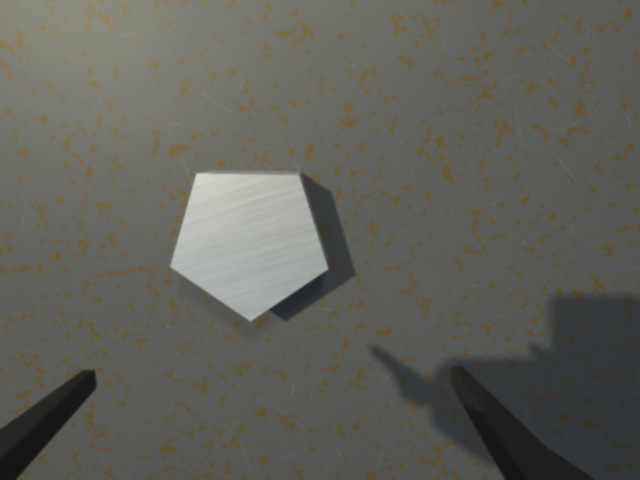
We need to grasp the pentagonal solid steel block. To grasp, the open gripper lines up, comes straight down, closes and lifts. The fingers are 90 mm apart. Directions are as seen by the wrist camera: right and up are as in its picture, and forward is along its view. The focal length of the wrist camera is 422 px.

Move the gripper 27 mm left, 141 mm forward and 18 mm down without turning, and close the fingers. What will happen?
The fingers miss it, and close on air.

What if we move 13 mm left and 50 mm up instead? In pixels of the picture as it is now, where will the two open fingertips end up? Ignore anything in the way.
[43, 181] and [399, 180]

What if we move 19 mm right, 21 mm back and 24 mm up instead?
[133, 295] and [571, 292]
